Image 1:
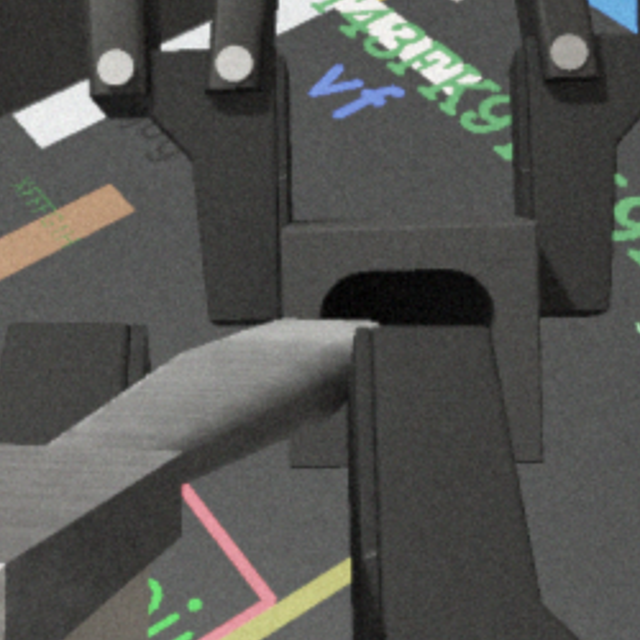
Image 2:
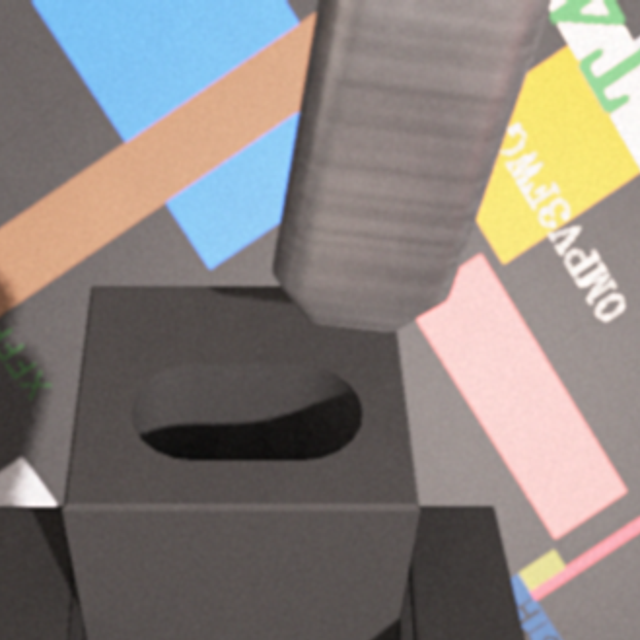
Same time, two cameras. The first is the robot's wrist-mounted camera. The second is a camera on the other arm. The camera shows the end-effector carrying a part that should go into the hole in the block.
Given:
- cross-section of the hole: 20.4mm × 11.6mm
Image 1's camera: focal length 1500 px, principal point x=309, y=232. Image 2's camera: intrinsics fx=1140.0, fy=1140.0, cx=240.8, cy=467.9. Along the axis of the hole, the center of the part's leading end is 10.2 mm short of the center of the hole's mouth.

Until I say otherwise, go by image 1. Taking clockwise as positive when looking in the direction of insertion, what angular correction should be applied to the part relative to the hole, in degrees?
-2.6°
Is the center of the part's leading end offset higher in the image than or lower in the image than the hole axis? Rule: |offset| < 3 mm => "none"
none
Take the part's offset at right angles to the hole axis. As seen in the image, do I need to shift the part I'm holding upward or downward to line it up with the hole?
upward
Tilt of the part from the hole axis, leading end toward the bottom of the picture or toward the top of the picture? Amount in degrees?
Down, 2.0°
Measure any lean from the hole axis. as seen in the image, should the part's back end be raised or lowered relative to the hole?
it should be lowered.
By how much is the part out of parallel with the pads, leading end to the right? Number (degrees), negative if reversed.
10.7
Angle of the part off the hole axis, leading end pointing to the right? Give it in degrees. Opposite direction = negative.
6.3
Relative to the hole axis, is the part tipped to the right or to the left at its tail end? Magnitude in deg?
Left, 6.3°
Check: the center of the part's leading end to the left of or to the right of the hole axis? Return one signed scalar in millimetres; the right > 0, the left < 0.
-8.6
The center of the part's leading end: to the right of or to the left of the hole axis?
Left
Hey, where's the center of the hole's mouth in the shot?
x=407, y=319
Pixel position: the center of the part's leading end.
x=330, y=344
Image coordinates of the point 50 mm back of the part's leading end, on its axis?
x=240, y=394
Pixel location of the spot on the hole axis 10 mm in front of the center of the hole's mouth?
x=409, y=328
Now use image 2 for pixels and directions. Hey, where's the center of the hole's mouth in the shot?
x=247, y=411
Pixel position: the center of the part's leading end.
x=352, y=313
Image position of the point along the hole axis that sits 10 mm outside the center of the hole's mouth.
x=247, y=327
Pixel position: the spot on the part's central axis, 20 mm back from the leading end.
x=407, y=103
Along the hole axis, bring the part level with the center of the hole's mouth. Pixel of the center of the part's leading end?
x=344, y=399
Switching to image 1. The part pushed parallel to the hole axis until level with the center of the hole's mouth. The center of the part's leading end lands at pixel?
x=332, y=334
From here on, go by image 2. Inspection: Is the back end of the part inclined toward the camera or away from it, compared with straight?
The back end is inclined 1.8° toward the camera.
